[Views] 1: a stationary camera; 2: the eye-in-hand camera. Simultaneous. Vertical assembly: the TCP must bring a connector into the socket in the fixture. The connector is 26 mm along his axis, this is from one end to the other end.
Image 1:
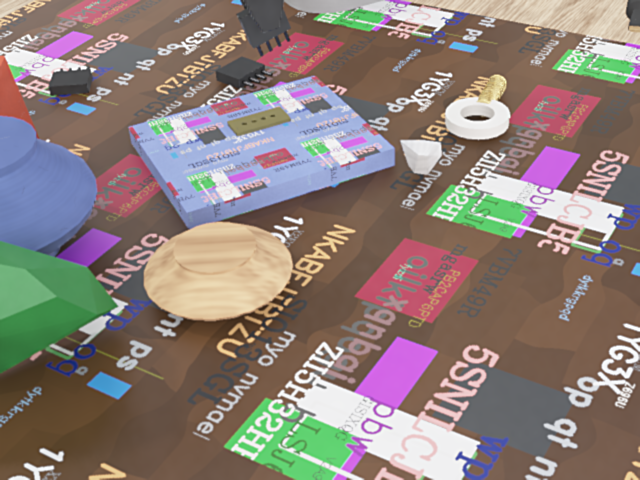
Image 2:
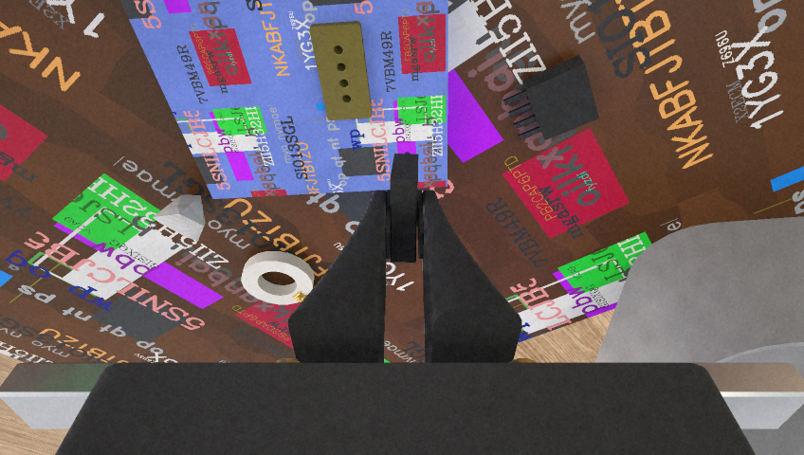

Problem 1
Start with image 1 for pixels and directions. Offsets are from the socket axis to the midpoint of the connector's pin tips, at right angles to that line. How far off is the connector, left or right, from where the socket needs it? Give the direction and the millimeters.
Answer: 11.7 mm right

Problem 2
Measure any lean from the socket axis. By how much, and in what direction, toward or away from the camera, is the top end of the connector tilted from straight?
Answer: 8° toward the camera

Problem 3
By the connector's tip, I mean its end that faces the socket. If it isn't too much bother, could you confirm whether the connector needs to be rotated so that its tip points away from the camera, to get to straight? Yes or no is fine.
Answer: No

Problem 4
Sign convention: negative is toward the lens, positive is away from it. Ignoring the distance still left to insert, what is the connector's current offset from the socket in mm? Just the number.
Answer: 23.1

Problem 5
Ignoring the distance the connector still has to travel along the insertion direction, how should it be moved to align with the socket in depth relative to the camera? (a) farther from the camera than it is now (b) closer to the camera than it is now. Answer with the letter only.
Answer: b

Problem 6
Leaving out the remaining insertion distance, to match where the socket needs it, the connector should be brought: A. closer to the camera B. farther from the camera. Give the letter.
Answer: A

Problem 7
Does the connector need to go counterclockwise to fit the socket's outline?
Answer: Yes

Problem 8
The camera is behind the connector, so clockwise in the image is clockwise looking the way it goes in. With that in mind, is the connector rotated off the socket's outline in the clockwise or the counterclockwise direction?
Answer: It's rotated off in the clockwise direction.

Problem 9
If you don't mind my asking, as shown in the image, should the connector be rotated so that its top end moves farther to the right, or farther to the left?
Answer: Its top end should move 16° farther to the right.

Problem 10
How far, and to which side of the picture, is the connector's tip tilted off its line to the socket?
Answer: 16° to the right

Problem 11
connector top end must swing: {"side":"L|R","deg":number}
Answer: {"side":"R","deg":16}
